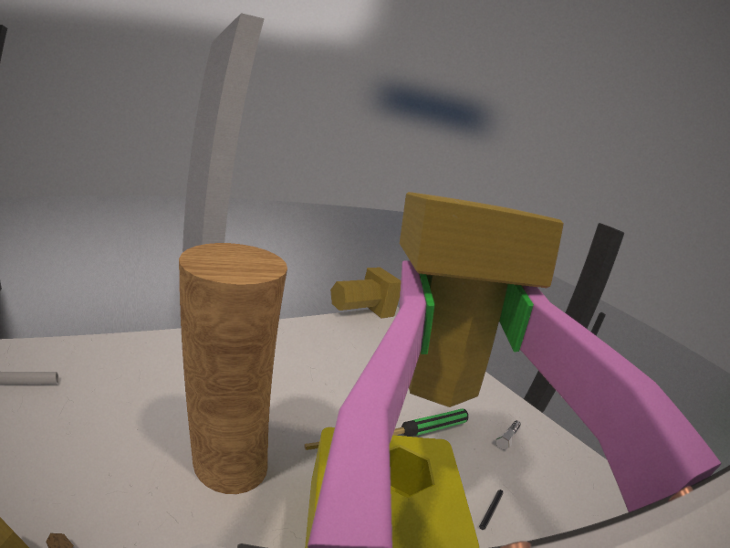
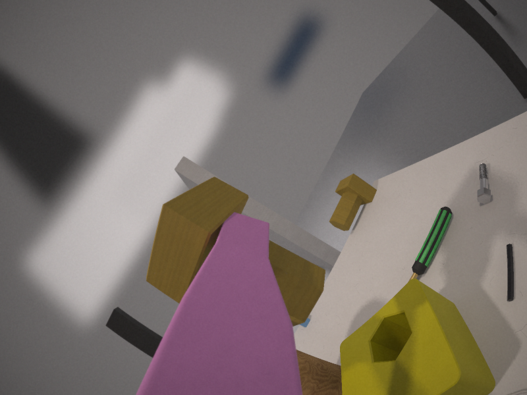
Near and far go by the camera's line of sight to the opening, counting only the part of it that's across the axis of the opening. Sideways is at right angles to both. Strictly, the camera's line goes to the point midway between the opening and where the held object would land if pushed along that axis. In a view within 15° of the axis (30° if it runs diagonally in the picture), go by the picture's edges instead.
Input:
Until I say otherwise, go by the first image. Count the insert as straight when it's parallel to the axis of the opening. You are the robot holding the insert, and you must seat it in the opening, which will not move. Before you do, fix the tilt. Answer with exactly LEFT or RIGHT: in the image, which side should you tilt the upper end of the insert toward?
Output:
RIGHT
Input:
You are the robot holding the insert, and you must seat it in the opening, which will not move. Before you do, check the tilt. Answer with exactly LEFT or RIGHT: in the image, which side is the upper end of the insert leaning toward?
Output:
LEFT
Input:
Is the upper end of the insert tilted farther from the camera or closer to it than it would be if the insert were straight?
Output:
farther
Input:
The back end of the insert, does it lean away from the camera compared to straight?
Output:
Yes
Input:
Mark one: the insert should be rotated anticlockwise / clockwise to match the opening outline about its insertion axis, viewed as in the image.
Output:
anticlockwise
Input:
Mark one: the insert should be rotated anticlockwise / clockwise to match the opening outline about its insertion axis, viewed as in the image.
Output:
anticlockwise
